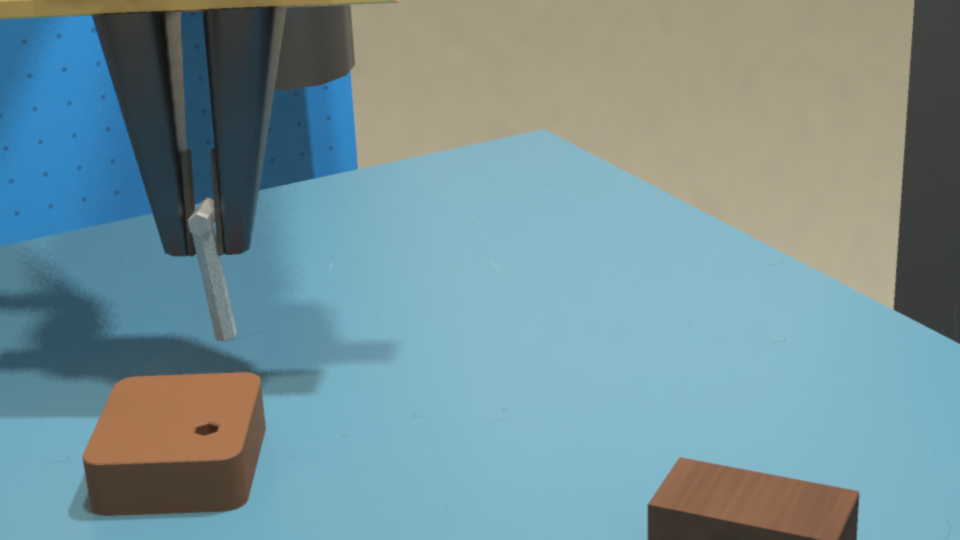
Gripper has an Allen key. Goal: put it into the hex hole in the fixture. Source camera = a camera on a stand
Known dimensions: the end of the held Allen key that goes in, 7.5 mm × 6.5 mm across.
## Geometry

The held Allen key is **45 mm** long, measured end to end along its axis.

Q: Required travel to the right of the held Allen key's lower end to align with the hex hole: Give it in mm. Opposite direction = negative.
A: -9.8

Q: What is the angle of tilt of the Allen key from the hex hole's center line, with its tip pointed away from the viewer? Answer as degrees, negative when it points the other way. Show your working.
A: If it were straight, the Allen key would be seen about 65° from end-on
It's seen about 70° from end-on
Its top leans 70 - 65 = 5° away from the viewer, so its tip points toward the viewer
So: -5

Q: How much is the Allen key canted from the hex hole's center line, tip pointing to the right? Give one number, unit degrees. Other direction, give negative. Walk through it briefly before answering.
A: Tip at (226, 337)
30 mm back along its center line: (207, 252)
If it were straight, that would be at (216, 254)
The difference has a component of 8.6 px to the left
At about 3.12 px/mm, that's 8.6 / 3.12 = 2.8 mm
Its top leans asin(2.8 / 30) = 5° that way, so its tip points to the right
So: 5

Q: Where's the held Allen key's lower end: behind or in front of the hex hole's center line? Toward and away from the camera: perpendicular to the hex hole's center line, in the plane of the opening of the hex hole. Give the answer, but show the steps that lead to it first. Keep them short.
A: Tip at (226, 337), hex hole at (206, 428)
Gap along the axis ≈ 9.5 mm
Pushed straight in, it lands at (229, 363)
Its miss has a component of 61.7 px away from the viewer
Scale that way ≈ 1.42 px/mm
Offset = 61.7 / 1.42 = 43.5 mm
So: Behind
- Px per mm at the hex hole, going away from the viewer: 1.5
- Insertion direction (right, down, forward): [0.04, 0.92, 0.40]
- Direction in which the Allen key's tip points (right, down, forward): [0.15, 0.93, 0.33]
